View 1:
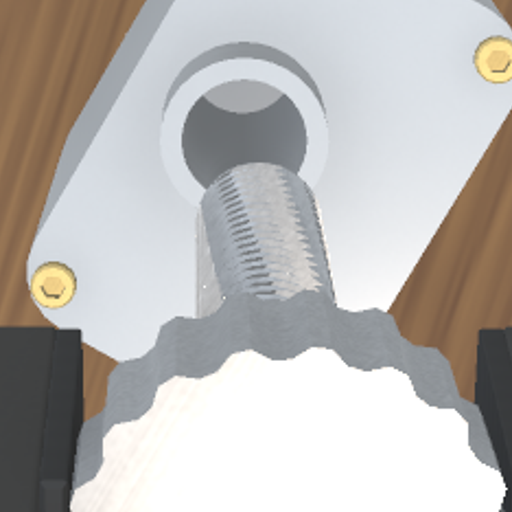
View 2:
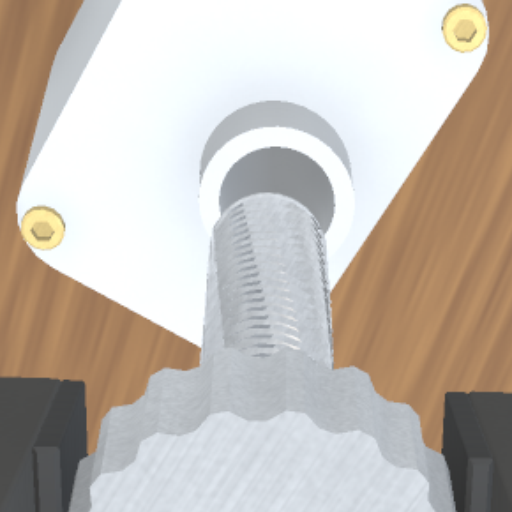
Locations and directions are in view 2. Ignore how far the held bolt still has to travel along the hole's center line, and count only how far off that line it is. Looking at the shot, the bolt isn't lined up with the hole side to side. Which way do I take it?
Right
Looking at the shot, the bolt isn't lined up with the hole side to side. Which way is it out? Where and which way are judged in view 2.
Left
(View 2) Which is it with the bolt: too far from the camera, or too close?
Too close to the camera, 4.0 mm.
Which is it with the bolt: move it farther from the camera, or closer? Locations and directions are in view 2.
Move it farther from the camera, 4.0 mm.
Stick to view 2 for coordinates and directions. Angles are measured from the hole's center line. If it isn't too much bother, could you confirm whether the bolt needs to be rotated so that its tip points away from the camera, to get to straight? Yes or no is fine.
No
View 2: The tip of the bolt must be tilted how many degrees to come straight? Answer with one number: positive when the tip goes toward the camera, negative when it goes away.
+3°
